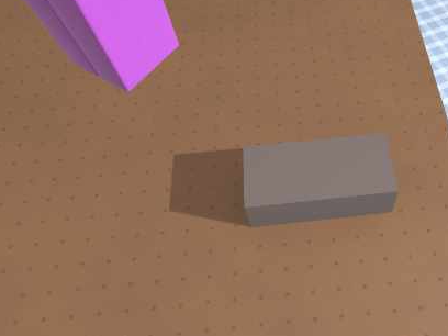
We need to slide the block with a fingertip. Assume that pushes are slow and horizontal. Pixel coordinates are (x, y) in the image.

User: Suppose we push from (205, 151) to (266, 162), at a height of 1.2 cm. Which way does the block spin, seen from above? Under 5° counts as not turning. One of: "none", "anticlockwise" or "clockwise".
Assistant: none
